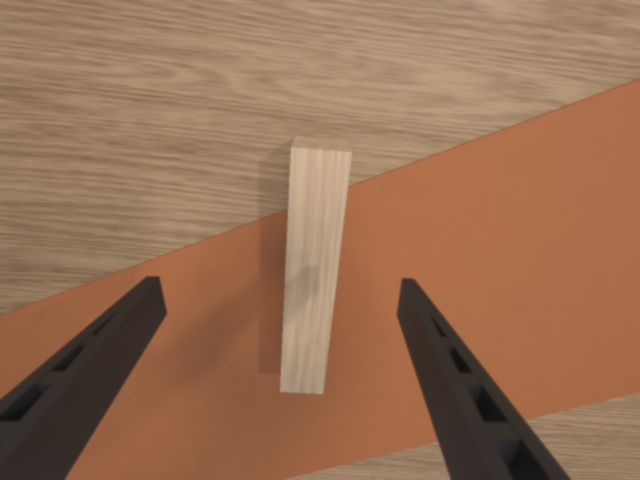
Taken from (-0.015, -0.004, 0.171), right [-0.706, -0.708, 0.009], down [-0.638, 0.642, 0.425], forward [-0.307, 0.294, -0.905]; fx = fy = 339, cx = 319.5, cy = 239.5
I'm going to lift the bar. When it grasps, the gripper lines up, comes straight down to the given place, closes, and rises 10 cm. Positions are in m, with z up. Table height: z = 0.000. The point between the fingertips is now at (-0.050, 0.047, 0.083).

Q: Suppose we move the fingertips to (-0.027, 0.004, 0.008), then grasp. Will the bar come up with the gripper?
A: No.

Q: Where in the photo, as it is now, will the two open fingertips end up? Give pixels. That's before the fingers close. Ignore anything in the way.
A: (241, 113) and (403, 115)

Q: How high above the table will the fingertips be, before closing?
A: 0.008 m

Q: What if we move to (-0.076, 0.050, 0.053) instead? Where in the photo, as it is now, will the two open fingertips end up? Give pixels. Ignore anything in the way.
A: (240, 297) and (415, 299)

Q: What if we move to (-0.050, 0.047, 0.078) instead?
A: (168, 288) and (396, 290)

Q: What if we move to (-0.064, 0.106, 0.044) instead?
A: (150, 341) and (303, 342)

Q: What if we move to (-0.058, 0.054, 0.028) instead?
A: (216, 248) and (371, 250)
